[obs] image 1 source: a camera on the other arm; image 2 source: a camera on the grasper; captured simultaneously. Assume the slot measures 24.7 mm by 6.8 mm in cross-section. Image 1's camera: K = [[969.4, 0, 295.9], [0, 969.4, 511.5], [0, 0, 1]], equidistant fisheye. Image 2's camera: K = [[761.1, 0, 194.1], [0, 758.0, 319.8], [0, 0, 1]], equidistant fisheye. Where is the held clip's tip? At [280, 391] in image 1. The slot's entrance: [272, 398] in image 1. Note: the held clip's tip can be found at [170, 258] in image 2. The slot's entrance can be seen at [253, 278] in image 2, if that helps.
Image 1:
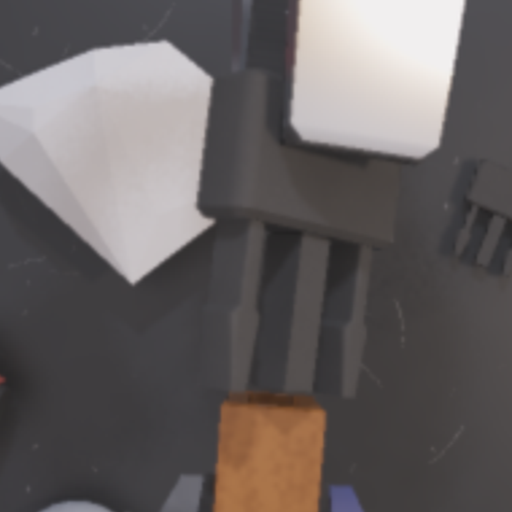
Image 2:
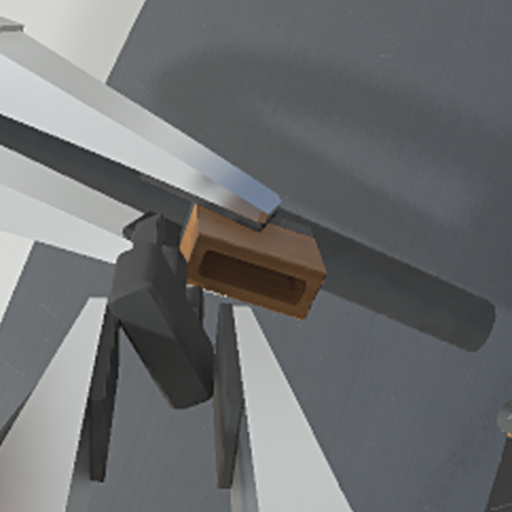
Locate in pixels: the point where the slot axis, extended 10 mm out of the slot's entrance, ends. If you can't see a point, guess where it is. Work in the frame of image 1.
[278, 328]
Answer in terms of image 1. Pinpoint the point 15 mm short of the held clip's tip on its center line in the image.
[294, 269]
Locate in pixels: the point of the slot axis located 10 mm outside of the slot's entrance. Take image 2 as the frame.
[256, 299]
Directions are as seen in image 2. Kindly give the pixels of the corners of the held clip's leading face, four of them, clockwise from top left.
[135, 223], [161, 212], [204, 292], [179, 302]
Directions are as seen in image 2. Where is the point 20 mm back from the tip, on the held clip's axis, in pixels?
[166, 305]
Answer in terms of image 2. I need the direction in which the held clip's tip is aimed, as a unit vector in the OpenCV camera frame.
[0.02, -0.52, 0.85]
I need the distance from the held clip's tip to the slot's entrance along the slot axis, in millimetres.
2.1
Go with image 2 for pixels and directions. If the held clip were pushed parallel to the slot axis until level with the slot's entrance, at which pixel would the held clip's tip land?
[171, 255]
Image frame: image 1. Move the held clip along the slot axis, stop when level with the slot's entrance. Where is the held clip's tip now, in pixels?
[278, 408]
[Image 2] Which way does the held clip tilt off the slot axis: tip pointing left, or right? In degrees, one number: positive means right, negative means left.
1
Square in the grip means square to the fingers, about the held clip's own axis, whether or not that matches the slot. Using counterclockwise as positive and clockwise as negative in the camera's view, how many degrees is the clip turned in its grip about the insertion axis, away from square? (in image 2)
+29°
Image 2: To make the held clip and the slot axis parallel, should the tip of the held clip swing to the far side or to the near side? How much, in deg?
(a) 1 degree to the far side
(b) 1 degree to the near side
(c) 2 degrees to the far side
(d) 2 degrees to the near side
c
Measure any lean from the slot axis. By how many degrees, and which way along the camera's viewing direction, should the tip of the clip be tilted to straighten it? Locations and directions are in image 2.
2° away from the camera
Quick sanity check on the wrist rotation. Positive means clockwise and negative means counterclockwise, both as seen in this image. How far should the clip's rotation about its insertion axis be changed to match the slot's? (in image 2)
-46°
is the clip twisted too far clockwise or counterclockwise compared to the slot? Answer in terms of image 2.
clockwise
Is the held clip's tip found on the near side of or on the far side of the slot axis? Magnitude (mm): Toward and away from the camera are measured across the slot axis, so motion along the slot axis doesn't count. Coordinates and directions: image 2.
6.8 mm to the near side
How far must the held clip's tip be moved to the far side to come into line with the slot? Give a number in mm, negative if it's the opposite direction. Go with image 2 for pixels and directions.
6.8
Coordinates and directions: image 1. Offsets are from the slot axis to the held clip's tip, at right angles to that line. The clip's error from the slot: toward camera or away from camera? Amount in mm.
Toward camera, 19.1 mm.
